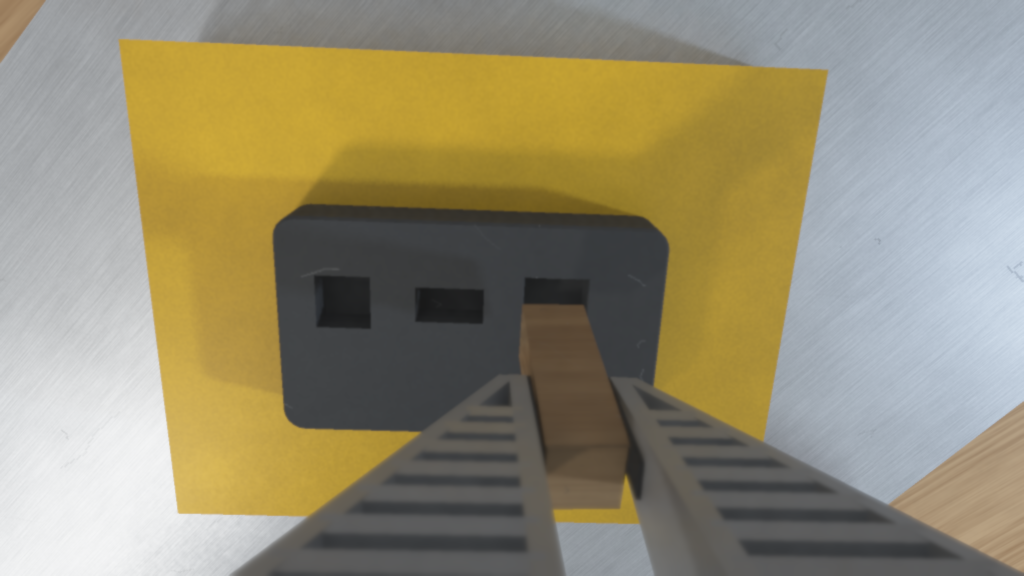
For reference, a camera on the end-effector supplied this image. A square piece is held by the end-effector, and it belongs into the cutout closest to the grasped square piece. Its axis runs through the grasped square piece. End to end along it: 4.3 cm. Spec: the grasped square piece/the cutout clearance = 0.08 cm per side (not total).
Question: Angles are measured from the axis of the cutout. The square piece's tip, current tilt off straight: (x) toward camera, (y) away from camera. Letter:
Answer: x
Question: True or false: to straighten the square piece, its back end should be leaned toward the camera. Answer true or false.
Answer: true
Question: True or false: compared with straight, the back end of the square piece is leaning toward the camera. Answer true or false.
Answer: false
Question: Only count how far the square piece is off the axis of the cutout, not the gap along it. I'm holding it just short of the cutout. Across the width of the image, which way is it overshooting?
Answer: To the left.
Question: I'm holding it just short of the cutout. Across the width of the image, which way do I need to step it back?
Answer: To the right.
